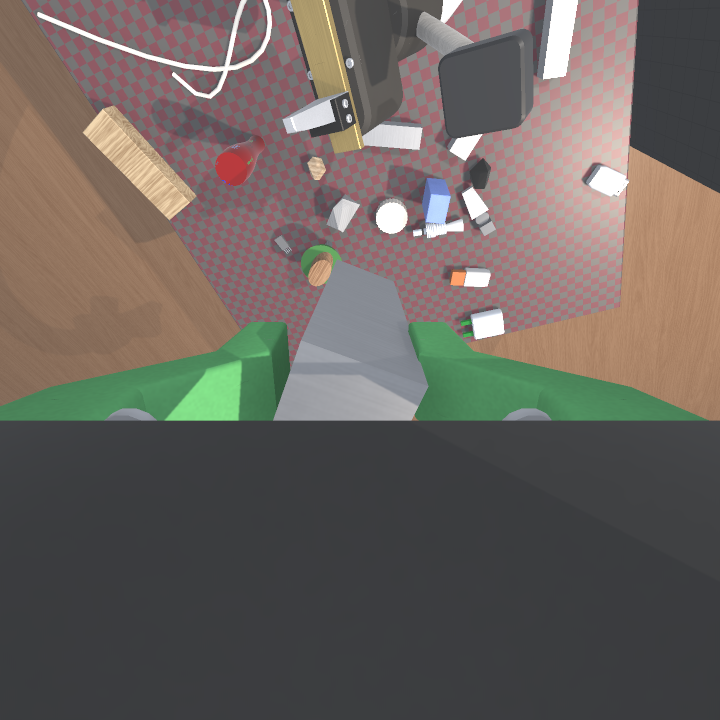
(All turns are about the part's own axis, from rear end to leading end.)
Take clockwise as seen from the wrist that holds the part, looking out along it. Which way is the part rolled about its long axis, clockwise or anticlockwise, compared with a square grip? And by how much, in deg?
21 degrees clockwise

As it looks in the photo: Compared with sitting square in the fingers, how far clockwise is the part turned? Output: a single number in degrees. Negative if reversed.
21

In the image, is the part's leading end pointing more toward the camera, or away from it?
Away
